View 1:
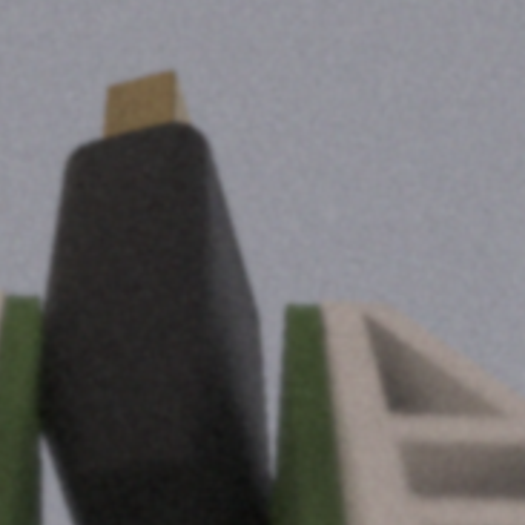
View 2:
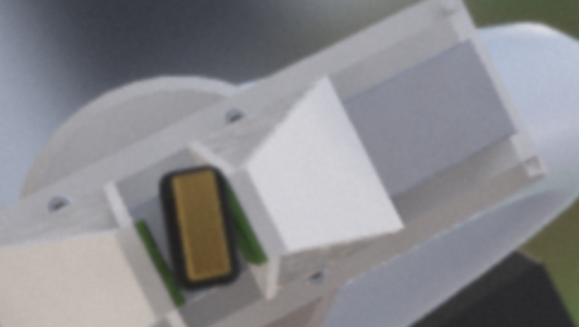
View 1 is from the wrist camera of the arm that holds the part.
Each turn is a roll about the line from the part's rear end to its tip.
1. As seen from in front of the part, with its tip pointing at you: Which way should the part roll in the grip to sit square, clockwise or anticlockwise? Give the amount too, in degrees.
anticlockwise, 17 degrees
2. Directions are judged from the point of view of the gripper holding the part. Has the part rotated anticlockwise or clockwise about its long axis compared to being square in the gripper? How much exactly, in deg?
anticlockwise, 17 degrees
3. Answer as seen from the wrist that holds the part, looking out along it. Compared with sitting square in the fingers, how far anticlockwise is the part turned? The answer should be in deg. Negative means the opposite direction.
+17
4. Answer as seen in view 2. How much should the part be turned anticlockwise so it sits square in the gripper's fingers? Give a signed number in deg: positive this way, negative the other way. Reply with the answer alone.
+17
